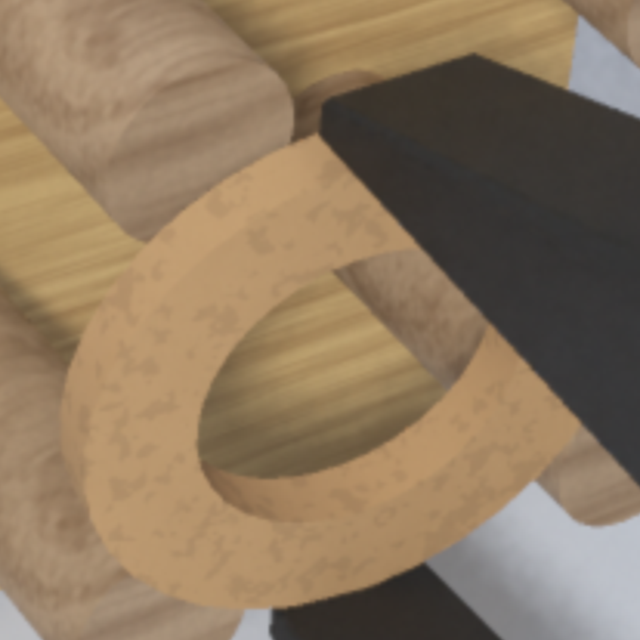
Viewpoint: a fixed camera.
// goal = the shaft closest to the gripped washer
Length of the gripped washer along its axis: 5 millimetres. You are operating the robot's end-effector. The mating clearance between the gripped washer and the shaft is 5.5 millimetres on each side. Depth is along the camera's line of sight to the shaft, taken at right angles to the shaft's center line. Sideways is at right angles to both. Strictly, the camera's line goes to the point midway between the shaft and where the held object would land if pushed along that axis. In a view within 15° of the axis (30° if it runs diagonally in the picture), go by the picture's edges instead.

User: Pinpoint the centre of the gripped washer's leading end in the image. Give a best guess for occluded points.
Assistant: [334, 344]
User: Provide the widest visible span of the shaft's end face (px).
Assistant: 220 px
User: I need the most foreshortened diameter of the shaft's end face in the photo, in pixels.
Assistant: 146 px
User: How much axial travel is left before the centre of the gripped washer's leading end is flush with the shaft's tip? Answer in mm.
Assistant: 9.9 mm
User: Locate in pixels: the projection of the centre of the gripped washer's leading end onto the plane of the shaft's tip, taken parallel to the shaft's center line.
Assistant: [267, 274]
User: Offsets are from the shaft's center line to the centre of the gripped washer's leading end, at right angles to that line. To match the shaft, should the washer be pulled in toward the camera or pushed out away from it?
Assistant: Pulled in
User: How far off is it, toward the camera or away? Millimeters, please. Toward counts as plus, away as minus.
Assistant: -15.9 mm
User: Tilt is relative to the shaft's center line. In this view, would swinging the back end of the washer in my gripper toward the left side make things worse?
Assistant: Yes
